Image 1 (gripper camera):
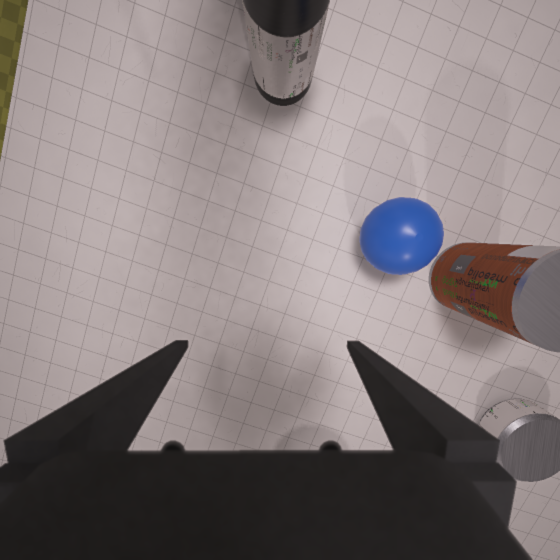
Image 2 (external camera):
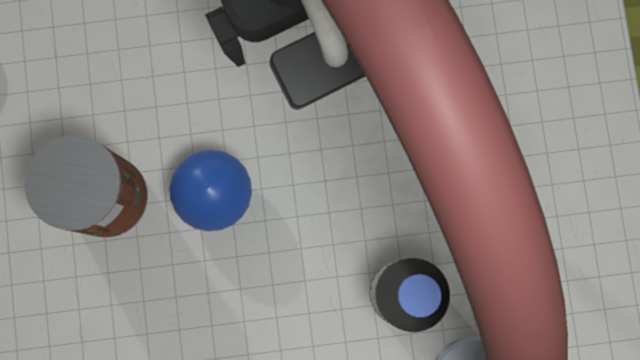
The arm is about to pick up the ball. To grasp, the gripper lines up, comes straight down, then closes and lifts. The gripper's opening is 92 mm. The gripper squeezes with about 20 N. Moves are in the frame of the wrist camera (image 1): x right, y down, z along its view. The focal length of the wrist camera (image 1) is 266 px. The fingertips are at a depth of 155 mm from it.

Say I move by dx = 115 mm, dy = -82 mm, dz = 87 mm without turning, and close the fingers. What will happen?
It's held firmly, and lifts cleanly.

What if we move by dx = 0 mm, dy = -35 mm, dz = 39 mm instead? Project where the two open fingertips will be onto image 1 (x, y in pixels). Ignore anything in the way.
[206, 282] and [333, 283]

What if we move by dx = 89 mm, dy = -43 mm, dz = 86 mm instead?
[319, 273] and [421, 273]
